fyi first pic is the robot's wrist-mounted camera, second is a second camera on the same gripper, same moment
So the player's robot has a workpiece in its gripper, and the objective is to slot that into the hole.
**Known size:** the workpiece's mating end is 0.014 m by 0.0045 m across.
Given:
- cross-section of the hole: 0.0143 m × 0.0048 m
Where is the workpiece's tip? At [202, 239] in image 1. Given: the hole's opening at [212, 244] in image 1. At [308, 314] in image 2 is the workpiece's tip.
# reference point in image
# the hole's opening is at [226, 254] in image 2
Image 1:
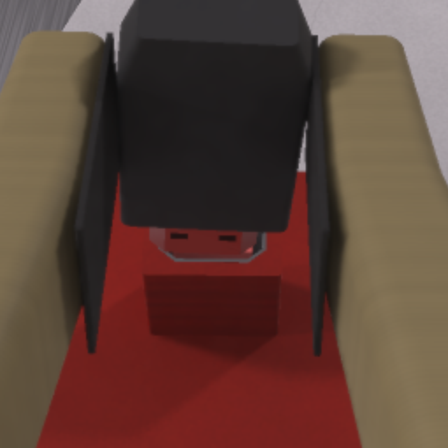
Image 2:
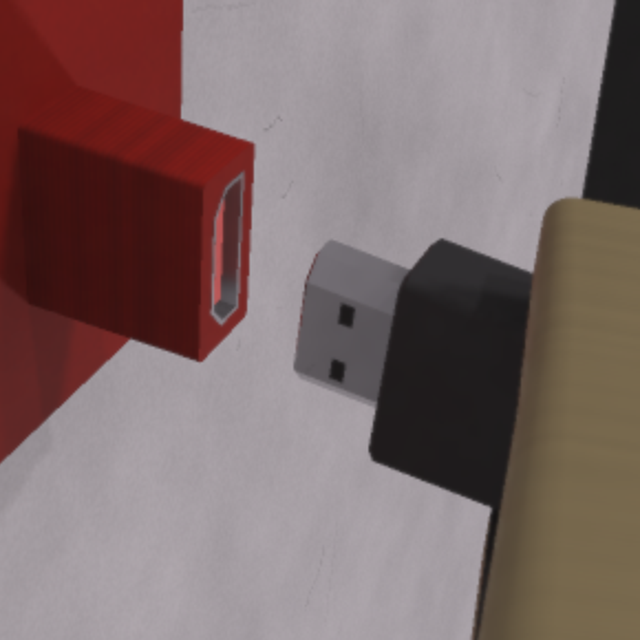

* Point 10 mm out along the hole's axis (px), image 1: [211, 205]
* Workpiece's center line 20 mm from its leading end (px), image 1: [208, 150]
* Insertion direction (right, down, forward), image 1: [-0.01, 0.56, 0.83]
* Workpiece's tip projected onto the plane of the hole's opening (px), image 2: [195, 276]
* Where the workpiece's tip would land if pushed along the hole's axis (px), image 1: [204, 282]
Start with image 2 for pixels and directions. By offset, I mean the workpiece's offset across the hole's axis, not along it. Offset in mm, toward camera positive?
5.6 mm
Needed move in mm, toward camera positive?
-5.6 mm
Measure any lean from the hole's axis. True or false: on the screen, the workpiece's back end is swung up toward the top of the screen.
False
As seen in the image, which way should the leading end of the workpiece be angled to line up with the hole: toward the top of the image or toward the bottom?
bottom
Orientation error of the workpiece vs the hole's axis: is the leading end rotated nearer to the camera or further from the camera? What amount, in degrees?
2° nearer
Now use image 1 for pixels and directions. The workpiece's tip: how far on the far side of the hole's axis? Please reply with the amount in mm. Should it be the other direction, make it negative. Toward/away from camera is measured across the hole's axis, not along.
-6.1
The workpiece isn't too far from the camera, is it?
No, it isn't.
